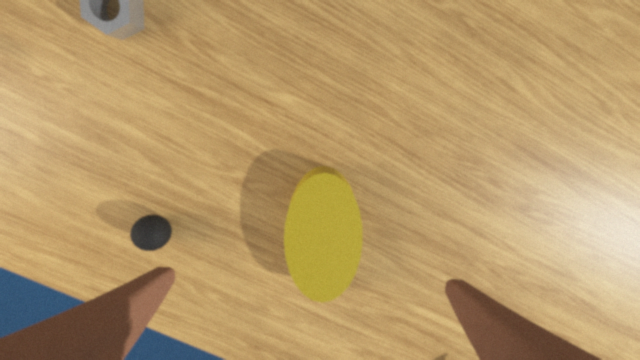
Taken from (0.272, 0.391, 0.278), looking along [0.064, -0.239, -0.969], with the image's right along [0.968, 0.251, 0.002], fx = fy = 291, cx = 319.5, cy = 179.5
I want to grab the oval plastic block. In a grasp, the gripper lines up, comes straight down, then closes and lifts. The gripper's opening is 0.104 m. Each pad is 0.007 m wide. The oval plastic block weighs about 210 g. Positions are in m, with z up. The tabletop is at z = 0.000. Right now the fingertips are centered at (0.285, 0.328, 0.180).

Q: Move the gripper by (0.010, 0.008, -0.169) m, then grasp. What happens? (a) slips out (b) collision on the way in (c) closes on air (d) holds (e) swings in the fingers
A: a

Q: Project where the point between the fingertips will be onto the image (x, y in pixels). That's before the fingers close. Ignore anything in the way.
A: (327, 171)

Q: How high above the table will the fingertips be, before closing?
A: 0.011 m
